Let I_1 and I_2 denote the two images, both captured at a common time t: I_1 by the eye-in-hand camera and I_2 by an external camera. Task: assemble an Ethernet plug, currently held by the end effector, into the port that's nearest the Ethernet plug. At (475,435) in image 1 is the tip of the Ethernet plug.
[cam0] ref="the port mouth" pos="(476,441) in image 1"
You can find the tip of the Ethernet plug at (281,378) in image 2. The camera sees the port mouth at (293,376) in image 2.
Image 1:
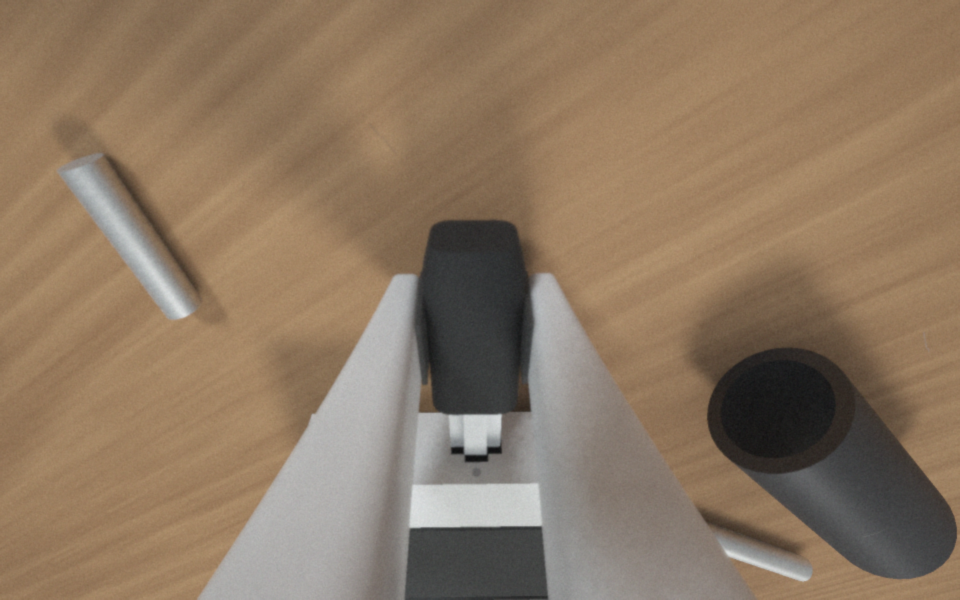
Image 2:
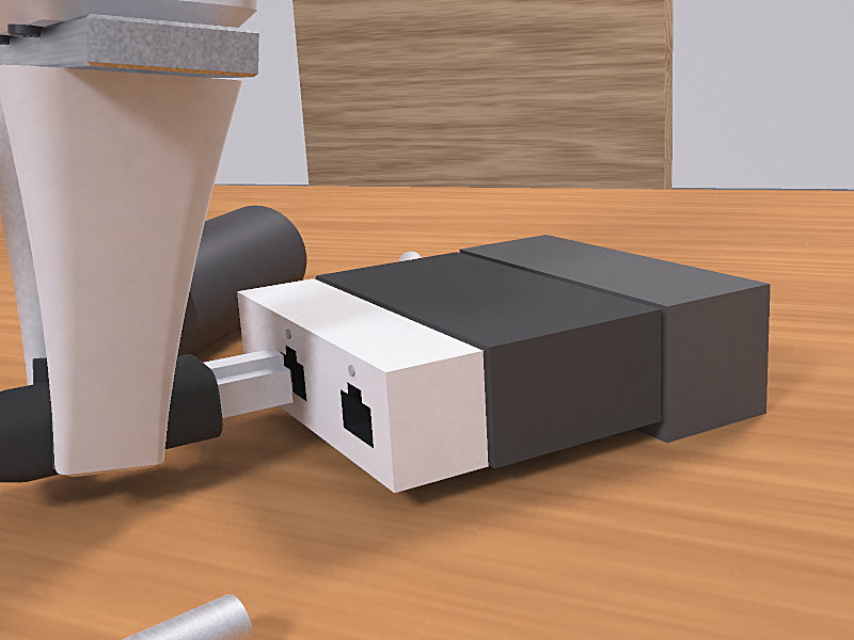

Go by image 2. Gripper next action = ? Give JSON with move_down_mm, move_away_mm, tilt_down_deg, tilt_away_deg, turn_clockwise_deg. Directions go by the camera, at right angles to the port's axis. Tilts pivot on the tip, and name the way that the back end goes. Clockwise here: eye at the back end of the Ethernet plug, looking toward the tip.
{"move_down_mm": 0.1, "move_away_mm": 0.3, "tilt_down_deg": 0, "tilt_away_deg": 0, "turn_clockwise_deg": 0}
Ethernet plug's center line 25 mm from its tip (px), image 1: (474,360)
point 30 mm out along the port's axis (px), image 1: (475,351)
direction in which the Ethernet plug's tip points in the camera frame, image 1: [0.00, 0.80, 0.60]
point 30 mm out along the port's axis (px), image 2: (140,408)
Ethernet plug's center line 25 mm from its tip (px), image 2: (153,405)
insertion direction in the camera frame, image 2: [0.87, -0.18, 0.45]
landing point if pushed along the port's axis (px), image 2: (293,375)
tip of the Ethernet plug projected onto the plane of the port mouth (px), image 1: (475,442)
